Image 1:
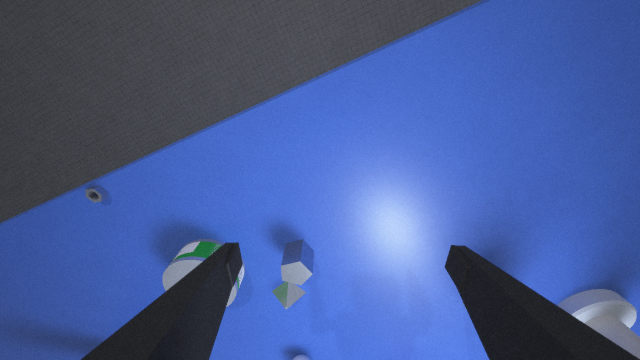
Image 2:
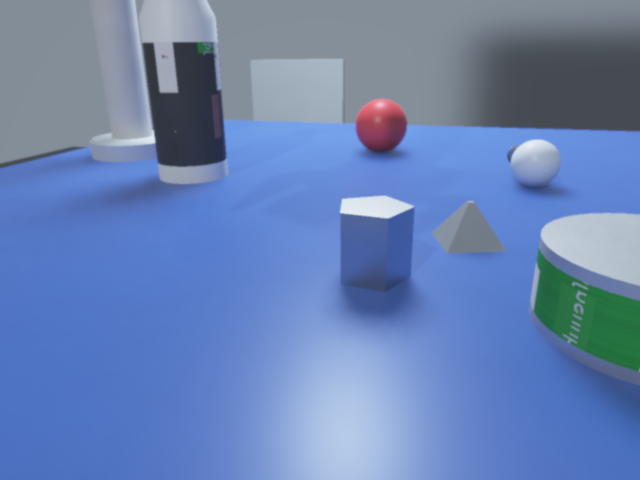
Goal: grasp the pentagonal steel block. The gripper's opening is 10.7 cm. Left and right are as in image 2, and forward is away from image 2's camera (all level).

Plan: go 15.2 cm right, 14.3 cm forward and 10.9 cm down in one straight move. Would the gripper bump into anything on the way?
No.
